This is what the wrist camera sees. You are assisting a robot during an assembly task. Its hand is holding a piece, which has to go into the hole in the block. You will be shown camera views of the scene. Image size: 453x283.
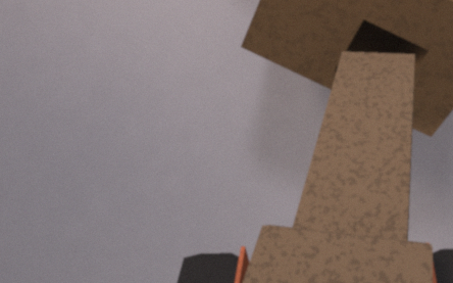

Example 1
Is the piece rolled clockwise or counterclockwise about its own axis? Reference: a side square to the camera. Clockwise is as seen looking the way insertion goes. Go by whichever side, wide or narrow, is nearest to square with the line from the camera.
Counterclockwise
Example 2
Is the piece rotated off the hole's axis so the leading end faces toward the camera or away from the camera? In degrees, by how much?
0°
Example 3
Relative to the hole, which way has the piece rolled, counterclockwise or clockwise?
Counterclockwise
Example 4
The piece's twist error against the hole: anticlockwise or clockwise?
The twist error is anticlockwise.
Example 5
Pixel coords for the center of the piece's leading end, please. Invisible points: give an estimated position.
(378, 82)
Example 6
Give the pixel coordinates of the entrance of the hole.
(379, 61)
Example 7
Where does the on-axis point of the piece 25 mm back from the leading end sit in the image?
(369, 145)
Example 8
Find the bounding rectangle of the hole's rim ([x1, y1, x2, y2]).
[333, 19, 429, 100]
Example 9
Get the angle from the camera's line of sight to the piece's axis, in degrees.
35
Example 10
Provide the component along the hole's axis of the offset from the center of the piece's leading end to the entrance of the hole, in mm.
10.6
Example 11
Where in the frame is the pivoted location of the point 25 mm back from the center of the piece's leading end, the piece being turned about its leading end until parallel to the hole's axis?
(369, 145)
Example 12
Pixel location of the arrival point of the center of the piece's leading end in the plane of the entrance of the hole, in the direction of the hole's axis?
(381, 61)
